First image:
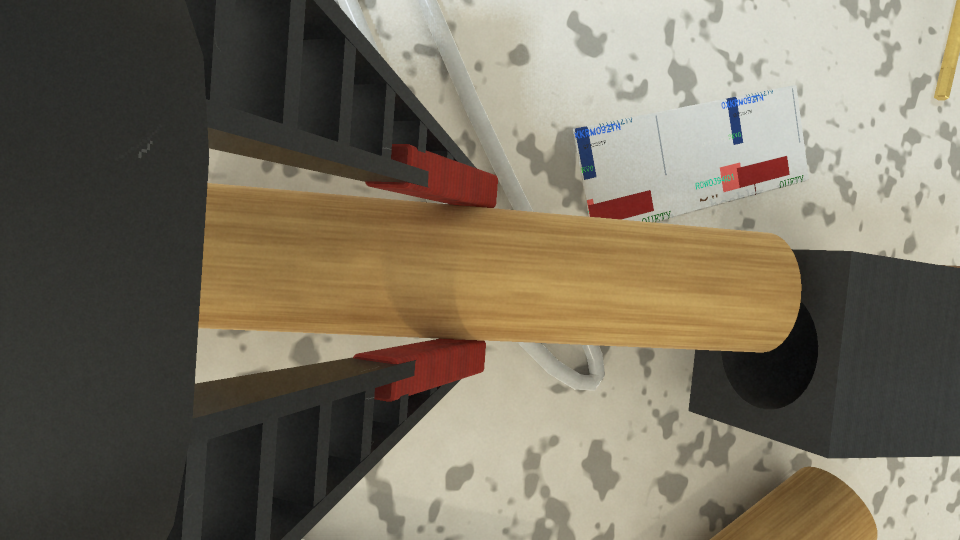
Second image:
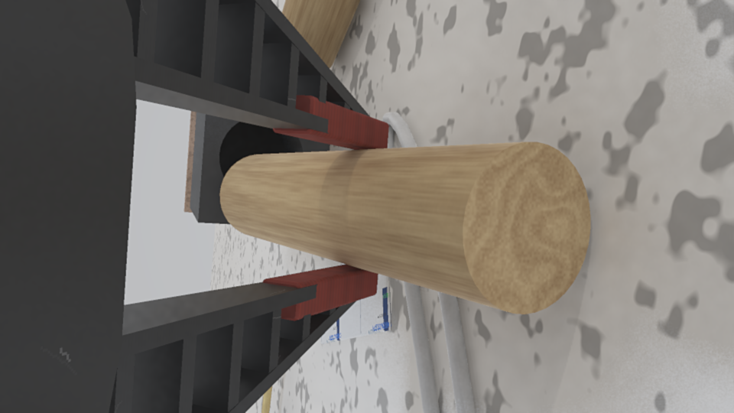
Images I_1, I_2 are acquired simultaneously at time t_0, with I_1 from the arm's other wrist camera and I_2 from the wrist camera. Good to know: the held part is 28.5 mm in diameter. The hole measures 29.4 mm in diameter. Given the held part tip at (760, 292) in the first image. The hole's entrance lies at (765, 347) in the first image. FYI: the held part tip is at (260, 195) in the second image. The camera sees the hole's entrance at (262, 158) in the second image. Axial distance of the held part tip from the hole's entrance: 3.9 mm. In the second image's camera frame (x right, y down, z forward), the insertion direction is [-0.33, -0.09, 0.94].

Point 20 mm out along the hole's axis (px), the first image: (701, 342)
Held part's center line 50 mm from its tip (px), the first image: (562, 279)
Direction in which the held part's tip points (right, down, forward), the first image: [0.97, 0.07, 0.24]
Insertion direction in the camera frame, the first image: [0.90, 0.10, 0.42]
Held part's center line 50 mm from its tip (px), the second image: (323, 203)
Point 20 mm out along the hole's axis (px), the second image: (272, 159)
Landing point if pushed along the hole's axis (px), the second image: (259, 195)
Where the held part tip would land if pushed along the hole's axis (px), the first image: (772, 293)

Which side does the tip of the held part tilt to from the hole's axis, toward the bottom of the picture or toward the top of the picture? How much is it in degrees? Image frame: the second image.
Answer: Down, 1°

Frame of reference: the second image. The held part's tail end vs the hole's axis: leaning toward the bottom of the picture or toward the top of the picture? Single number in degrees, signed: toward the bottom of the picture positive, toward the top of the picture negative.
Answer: -1

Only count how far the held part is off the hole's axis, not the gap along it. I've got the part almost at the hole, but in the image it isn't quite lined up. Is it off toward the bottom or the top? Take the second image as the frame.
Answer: bottom

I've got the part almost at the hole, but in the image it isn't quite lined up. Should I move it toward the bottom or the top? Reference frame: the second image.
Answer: top

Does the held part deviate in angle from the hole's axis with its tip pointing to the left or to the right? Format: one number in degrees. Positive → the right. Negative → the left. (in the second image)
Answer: -11

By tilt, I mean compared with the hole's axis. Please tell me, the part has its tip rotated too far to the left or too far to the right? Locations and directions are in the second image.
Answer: Too far to the left.
